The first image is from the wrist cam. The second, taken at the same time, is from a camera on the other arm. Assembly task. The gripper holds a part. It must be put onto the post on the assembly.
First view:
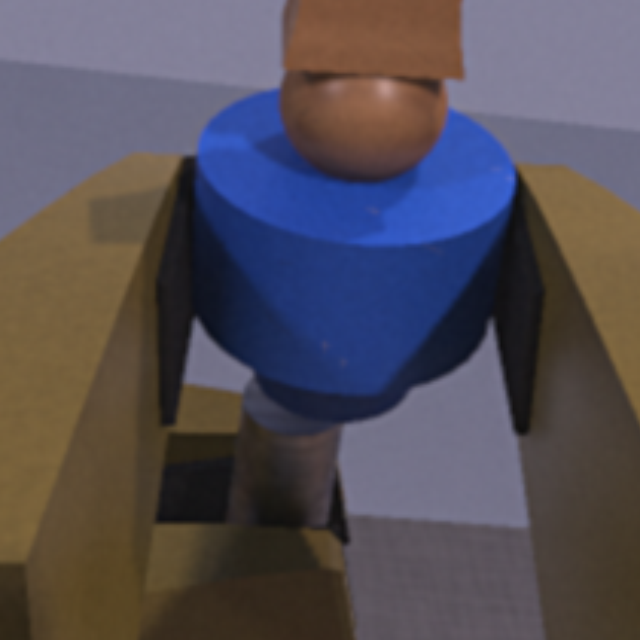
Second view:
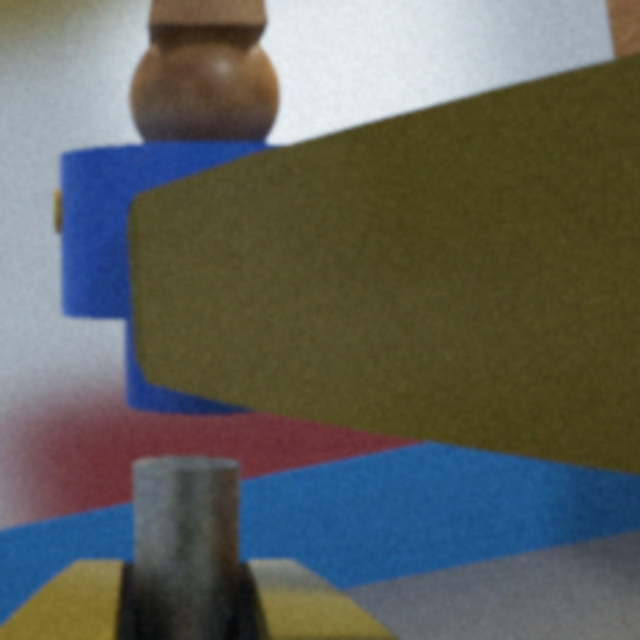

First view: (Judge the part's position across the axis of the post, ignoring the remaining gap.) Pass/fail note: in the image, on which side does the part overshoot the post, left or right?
Right
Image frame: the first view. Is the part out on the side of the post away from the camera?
No
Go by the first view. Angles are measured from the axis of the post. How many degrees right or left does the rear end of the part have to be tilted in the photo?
2° right.
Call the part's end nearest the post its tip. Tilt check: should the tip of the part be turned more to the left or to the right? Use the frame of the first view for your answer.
left
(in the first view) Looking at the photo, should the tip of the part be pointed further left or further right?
It should be pointed further left.
